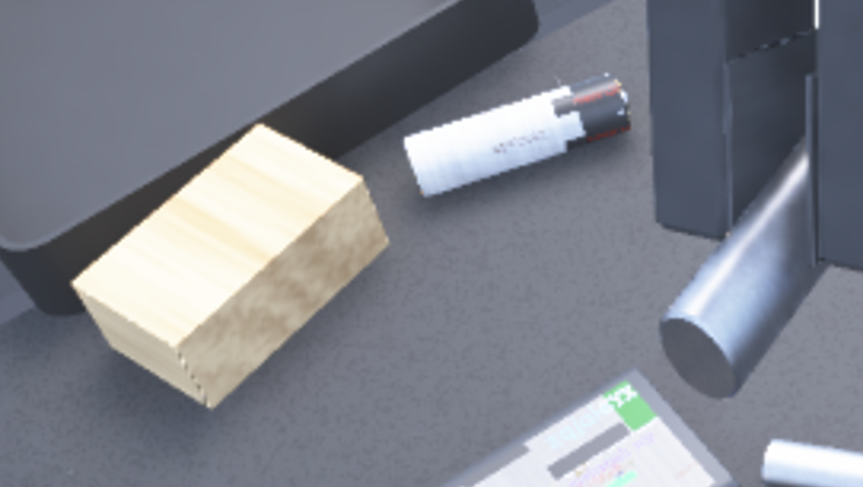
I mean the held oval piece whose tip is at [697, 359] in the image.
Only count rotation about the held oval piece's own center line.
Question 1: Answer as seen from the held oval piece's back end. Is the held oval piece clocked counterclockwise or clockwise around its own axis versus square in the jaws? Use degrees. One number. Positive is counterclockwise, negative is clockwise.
0
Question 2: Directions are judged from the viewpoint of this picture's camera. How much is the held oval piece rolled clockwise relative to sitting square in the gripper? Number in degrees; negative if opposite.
0
